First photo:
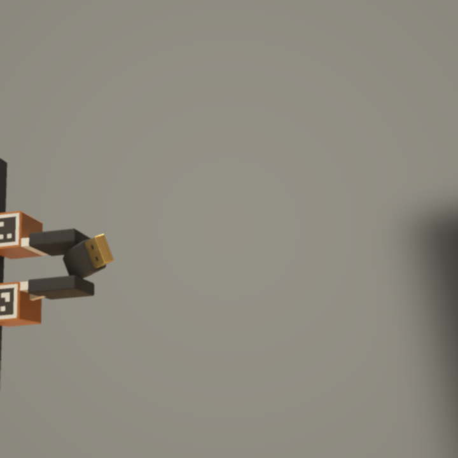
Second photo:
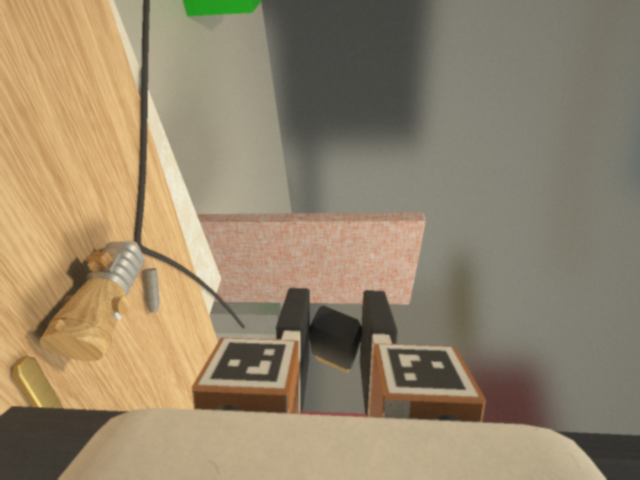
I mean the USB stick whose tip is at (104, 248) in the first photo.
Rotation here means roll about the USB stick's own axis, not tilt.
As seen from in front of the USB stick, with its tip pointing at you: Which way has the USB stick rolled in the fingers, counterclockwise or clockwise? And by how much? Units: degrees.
21 deg counterclockwise
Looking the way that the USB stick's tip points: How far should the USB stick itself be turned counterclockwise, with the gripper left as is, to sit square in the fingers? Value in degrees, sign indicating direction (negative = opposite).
21
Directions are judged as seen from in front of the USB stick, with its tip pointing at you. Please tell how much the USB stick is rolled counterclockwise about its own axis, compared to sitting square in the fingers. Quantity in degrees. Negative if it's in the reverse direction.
21
